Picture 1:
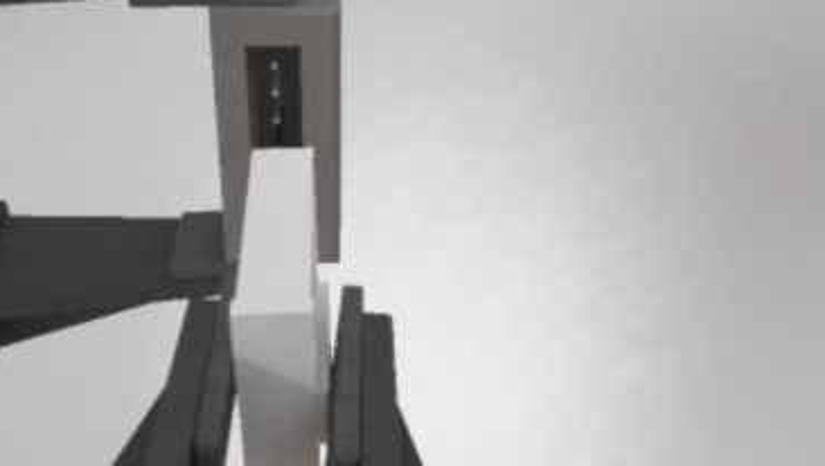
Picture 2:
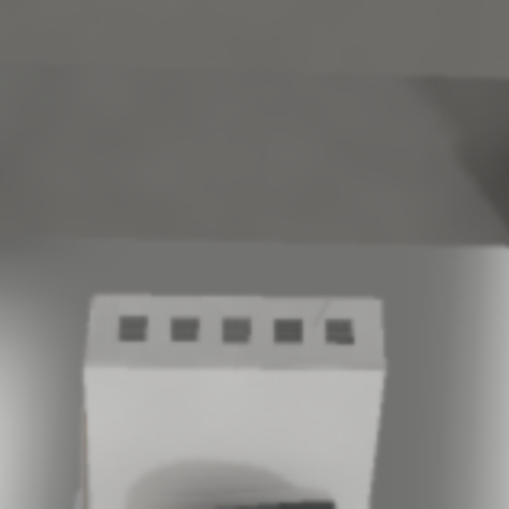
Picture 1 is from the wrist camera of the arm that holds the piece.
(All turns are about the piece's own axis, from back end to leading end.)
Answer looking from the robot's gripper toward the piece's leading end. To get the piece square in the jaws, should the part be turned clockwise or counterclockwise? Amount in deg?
clockwise, 7°

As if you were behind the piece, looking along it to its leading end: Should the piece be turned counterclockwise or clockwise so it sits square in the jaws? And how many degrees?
clockwise, 7°

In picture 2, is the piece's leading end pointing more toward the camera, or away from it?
toward

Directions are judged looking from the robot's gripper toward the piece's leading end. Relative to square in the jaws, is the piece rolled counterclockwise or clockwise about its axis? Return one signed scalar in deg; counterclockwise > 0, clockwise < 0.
+7

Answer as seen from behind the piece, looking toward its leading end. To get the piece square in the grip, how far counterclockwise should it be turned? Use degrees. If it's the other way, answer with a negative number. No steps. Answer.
-7
